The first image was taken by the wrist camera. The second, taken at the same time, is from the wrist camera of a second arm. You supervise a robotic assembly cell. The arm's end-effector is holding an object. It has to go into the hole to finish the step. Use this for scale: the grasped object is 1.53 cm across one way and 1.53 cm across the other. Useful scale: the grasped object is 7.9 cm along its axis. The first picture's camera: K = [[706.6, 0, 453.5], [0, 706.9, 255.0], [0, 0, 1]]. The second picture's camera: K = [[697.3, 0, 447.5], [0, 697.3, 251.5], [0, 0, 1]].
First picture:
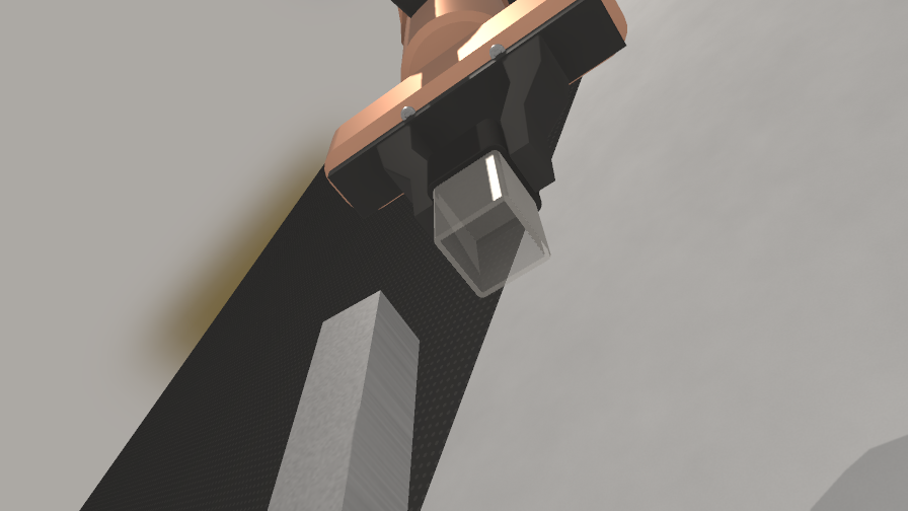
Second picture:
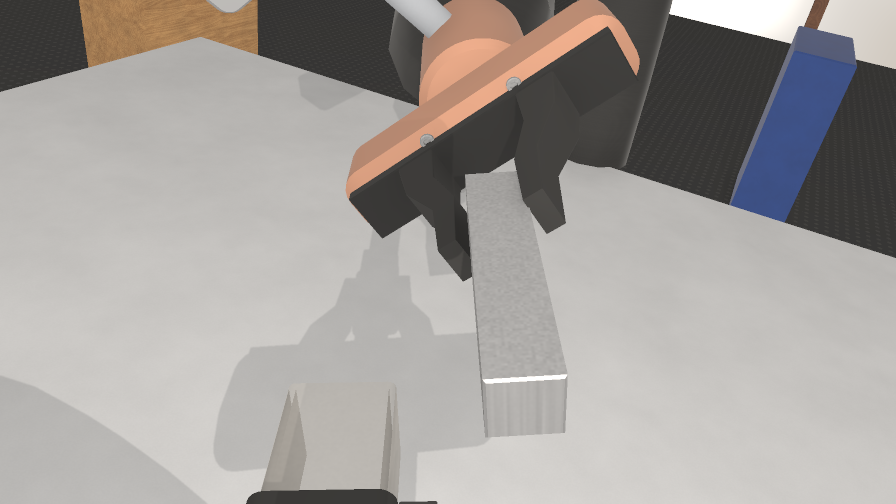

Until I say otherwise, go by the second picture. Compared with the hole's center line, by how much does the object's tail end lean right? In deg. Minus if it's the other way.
-1
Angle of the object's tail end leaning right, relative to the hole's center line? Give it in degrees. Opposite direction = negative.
-1
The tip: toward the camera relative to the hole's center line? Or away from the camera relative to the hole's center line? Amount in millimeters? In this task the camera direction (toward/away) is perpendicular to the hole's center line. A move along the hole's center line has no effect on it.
0.6 mm toward
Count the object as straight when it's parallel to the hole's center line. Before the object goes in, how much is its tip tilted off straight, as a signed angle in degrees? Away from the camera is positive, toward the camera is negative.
+4°
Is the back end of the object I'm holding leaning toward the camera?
Yes.
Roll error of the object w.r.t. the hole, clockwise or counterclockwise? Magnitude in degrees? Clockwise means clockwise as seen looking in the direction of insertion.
3° clockwise
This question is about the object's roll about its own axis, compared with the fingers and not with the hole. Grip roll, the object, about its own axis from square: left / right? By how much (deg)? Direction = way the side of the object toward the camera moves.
31° right
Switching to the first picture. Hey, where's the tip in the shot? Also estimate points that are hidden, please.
[371, 329]
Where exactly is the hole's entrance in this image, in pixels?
[493, 248]
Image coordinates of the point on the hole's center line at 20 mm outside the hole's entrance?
[501, 301]
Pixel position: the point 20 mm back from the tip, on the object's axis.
[361, 386]
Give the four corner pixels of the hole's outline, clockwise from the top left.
[439, 241], [504, 200], [545, 255], [482, 293]
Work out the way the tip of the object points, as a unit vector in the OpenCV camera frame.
[0.00, -0.46, 0.89]
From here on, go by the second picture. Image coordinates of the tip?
[525, 409]
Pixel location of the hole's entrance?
[346, 422]
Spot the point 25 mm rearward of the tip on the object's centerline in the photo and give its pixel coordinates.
[512, 321]
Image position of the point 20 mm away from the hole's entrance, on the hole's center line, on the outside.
[357, 352]
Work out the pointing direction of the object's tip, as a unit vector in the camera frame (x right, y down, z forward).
[0.02, 0.56, -0.83]
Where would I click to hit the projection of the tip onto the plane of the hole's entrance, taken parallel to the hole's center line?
[527, 419]
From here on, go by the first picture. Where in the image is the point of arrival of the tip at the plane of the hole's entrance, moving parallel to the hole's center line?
[372, 322]
